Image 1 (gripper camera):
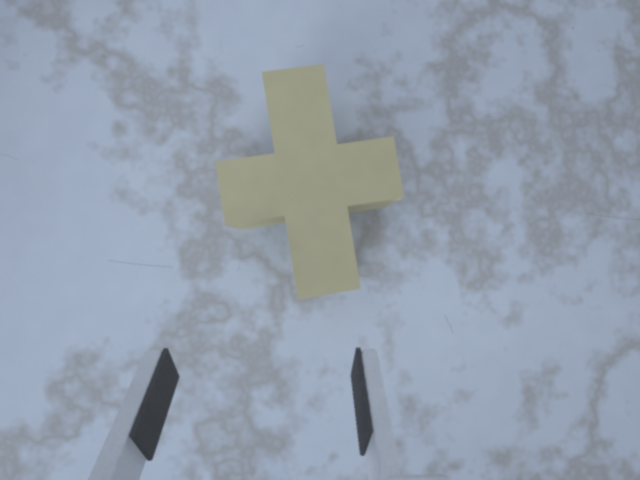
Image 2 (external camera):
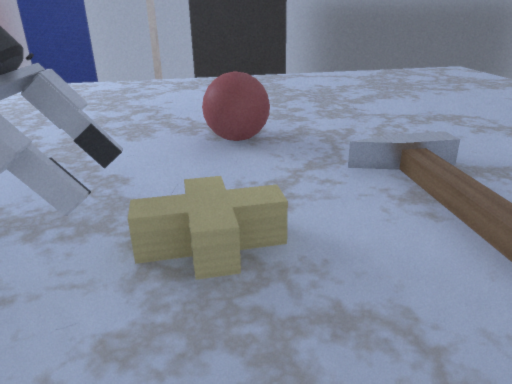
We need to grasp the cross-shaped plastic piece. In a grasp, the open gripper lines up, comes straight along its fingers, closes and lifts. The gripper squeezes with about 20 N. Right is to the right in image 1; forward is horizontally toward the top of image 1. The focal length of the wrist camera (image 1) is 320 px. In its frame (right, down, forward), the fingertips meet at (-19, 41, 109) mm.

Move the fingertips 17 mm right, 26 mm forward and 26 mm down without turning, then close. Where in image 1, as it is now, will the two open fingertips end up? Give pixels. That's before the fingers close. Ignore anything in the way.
(241, 278) and (381, 279)

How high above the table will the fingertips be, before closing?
11 mm

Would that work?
Yes.

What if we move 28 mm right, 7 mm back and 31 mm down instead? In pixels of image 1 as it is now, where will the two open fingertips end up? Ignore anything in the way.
(268, 352) and (404, 351)

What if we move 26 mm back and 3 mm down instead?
(177, 437) and (351, 433)
